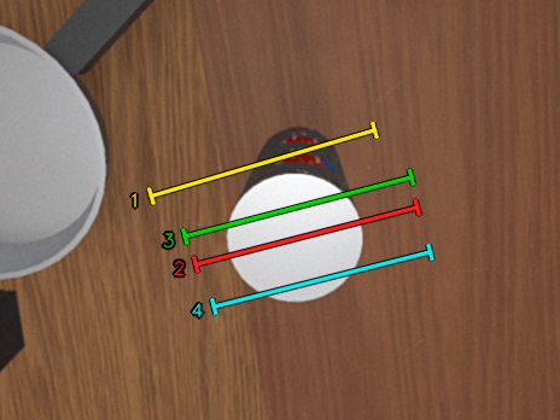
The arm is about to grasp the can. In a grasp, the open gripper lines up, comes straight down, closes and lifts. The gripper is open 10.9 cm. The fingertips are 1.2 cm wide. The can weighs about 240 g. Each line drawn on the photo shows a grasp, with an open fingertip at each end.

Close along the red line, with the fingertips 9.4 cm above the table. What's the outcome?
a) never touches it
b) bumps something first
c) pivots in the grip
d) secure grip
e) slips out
d
